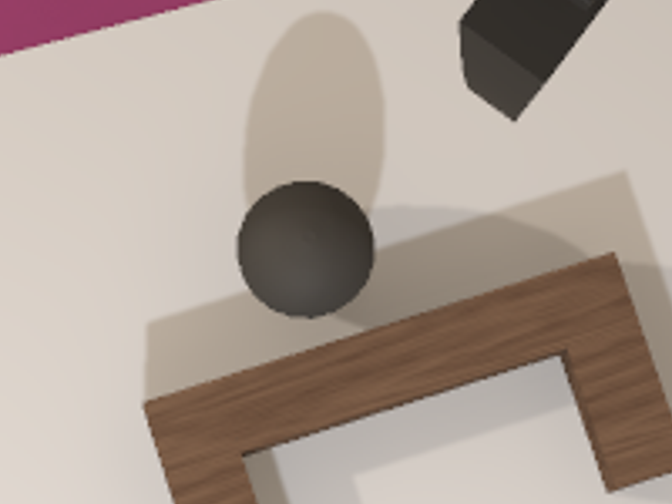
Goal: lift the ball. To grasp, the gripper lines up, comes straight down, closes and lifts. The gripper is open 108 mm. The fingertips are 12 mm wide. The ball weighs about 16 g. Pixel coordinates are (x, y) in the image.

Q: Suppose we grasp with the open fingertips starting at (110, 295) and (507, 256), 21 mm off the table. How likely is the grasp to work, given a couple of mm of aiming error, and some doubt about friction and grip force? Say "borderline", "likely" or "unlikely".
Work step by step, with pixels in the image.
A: Way in: clear.
The fingers overlap it by 16 mm from their tips.
Width at the pads: 35 mm
Once gripped, the pads press on it about 15° from head-on.
Weight: about 16 g
Center of mass: (305, 249), 8 mm horizontally from the middle of where it's gripped
The pads can hold that.
Answer: likely
